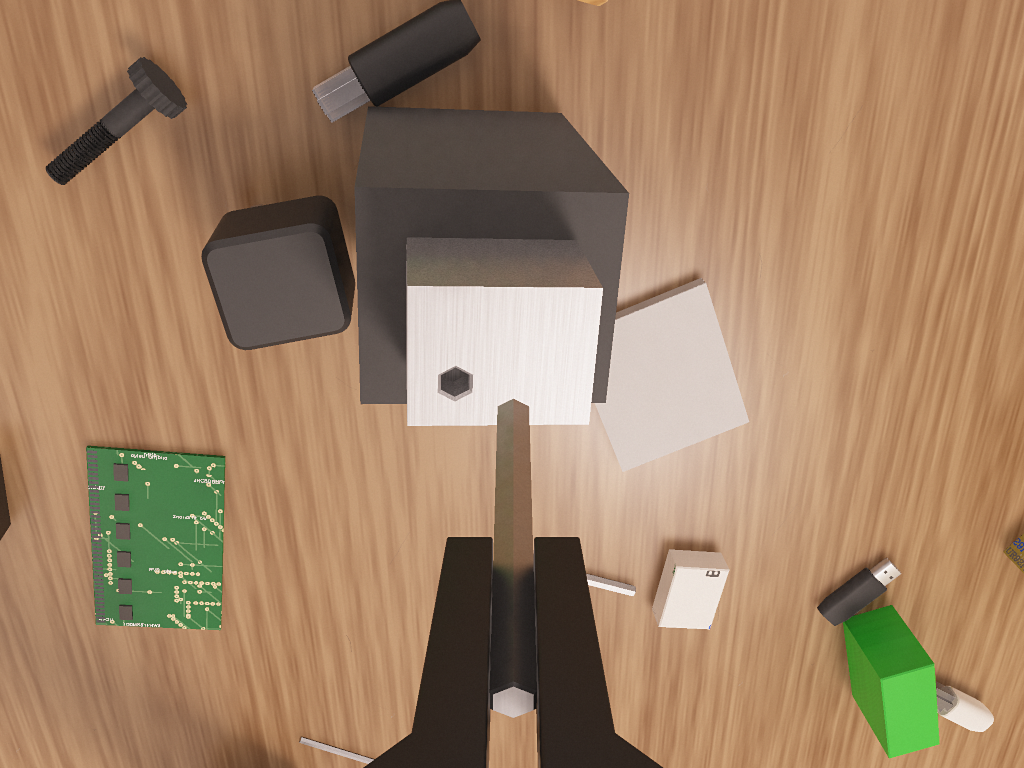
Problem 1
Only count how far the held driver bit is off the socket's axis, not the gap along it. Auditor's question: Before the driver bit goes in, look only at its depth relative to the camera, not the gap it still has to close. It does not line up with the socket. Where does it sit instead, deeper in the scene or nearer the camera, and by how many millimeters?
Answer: Nearer the camera, 7 mm
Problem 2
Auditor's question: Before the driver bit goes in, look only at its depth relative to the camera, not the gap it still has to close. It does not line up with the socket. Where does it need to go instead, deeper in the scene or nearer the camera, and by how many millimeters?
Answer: Deeper in the scene, 7 mm
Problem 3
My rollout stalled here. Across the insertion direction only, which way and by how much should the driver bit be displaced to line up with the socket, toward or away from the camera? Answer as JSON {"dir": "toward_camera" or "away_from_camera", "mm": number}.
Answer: {"dir": "away_from_camera", "mm": 7}
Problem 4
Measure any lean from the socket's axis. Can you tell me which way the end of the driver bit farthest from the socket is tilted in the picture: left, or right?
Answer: Left
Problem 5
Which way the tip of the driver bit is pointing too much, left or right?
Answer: It points too much to the right.
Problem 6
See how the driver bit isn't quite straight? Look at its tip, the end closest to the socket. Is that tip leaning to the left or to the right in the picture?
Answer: Right
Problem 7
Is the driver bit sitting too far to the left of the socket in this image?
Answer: No
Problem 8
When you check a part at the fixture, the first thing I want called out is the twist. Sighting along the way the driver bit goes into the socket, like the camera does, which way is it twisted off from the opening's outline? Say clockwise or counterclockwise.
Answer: counterclockwise
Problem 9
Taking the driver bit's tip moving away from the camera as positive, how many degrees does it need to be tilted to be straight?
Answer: 4°
